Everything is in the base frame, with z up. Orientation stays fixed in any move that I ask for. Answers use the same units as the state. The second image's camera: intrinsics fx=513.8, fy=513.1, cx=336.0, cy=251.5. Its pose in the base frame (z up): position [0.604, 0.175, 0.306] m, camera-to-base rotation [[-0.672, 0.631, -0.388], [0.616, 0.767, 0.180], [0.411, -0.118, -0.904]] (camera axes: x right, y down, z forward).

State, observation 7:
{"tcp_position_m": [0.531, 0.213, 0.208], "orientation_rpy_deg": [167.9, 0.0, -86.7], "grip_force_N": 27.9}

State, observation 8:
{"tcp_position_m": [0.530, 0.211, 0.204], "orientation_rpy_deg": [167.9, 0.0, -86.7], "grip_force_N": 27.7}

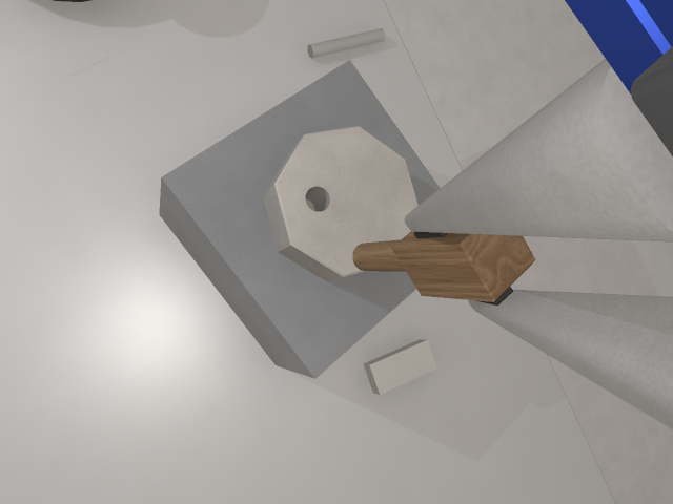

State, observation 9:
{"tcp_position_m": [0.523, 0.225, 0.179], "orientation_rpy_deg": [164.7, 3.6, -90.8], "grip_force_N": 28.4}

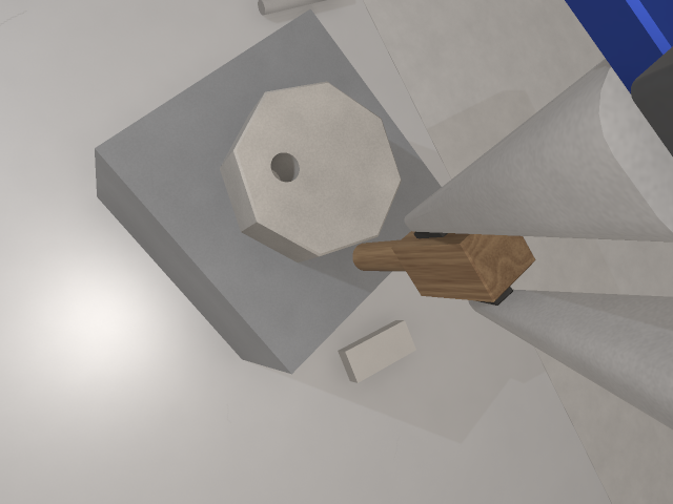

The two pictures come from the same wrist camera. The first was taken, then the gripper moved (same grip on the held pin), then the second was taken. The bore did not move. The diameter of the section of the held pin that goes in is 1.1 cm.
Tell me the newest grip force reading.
28.4 N
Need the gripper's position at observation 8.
[0.530, 0.211, 0.204]
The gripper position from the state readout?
[0.523, 0.225, 0.179]
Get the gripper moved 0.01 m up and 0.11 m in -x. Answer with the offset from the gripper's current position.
[-0.110, 0.000, 0.010]
